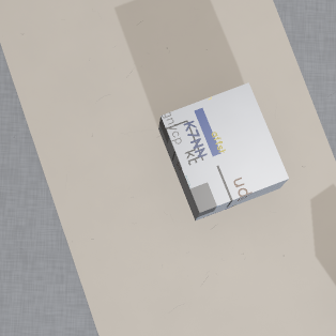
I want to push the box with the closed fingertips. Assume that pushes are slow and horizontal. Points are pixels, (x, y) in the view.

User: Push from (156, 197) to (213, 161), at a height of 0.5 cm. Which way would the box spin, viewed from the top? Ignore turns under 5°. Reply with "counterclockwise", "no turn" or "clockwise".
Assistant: no turn

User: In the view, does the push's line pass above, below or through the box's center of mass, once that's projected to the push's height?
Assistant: Through it

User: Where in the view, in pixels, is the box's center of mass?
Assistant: (221, 152)
